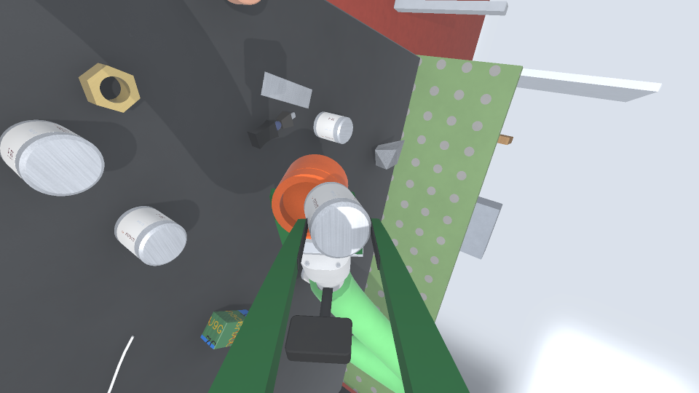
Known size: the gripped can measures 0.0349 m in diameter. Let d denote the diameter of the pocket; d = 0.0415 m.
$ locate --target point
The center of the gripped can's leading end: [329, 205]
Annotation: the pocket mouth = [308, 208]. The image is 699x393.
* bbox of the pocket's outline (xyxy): [279, 182, 337, 232]
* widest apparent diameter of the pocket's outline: 58 px
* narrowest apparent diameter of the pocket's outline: 49 px
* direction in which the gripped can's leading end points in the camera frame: [-0.23, -0.32, 0.92]
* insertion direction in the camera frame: [0.05, -0.45, 0.89]
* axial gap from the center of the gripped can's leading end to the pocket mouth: 4.9 mm
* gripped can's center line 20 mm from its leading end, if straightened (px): [325, 220]
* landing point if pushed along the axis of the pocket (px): [329, 201]
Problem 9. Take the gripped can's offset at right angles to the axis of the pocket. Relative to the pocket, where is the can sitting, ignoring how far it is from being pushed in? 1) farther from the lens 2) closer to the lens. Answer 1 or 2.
2
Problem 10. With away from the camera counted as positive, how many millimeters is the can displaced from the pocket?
-9.7 mm
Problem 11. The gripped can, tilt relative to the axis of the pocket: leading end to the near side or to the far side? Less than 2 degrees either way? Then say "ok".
far side
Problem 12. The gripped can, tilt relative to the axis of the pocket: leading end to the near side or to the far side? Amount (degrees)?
12 degrees to the far side
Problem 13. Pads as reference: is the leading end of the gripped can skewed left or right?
left
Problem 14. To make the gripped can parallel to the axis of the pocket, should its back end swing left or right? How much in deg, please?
13 degrees left
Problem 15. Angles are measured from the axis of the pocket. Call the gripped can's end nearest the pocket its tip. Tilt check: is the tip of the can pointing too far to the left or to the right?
left
